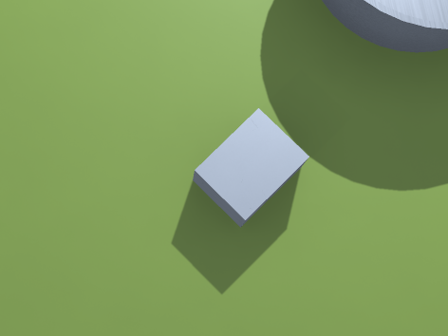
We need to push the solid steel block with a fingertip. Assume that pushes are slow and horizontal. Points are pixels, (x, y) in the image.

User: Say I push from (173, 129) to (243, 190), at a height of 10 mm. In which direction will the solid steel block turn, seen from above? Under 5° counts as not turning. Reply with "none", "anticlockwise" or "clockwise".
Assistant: anticlockwise
